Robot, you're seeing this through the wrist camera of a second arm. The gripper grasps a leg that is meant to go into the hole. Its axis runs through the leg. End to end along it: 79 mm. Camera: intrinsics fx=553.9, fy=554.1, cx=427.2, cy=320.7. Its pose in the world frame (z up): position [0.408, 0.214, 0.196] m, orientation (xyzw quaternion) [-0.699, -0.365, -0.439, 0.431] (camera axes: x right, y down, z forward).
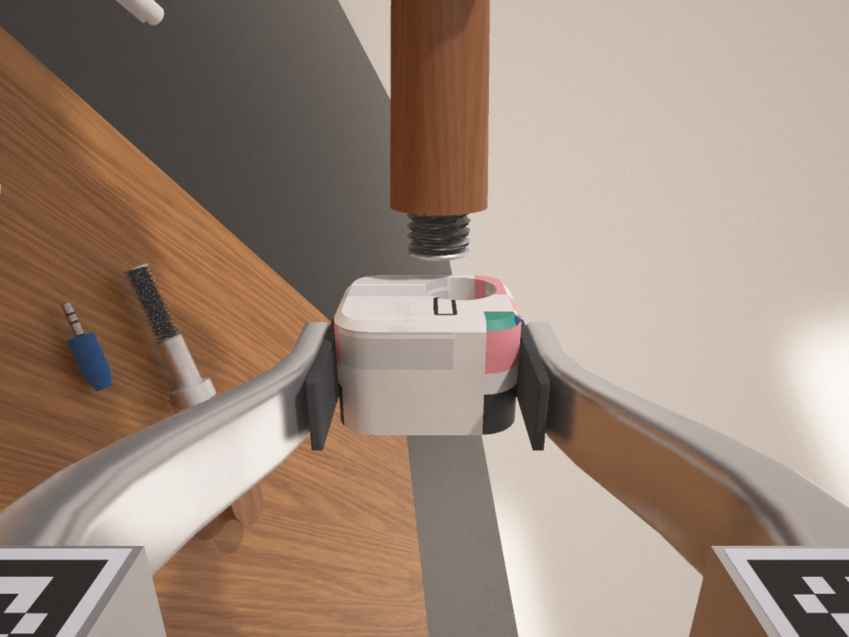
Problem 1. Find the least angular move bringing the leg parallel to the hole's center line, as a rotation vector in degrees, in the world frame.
[0, 0, 0]
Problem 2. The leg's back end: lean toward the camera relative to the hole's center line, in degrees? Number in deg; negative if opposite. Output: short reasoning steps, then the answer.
Tip at (438, 253)
50 mm back along its center line: (440, 30)
If it were straight, that would be at (440, 30)
The difference has a component of 0.0 px away from the camera
At about 0.57 px/mm, that's 0.0 / 0.57 = 0.0 mm
Its back end leans asin(0.0 / 50) = 0° that way
=> 0
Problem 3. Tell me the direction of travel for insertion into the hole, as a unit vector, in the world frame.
[0.94, 0.00, -0.35]
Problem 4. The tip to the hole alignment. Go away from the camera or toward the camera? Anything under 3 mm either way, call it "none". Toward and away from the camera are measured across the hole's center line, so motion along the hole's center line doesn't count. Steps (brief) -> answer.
Tip at (438, 253), hole at (460, 288)
Gap along the axis ≈ 5.1 mm
Pushed straight in, it lands at (438, 272)
Its miss has a component of 15.2 px away from the camera
Scale that way ≈ 1.21 px/mm
Offset = 15.2 / 1.21 = 12.6 mm
=> toward
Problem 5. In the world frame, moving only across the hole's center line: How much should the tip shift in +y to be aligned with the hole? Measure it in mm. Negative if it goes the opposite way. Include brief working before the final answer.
Move right ≈ 5.4 mm, along [0.35, 0.09, 0.93]
Move away from the camera ≈ -12.6 mm, along [-0.03, 1.00, -0.09]
y: 5.4 × 0.09 + -12.6 × 1.0 = -12.1 mm
=> -12.1
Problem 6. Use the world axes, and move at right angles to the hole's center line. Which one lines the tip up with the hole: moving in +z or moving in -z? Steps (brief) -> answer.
Move right ≈ 5.4 mm, along [0.35, 0.09, 0.93]
Move away from the camera ≈ -12.6 mm, along [-0.03, 1.00, -0.09]
z: 5.4 × 0.93 + -12.6 × -0.09 = 6.2 mm
=> +z
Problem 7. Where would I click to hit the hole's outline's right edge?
(496, 288)
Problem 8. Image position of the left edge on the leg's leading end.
(409, 253)
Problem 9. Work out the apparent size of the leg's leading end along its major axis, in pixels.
57 px
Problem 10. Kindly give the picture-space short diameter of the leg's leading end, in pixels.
14 px
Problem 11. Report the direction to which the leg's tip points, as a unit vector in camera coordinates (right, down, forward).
[0.00, 0.93, 0.36]
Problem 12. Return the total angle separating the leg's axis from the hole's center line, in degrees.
0°
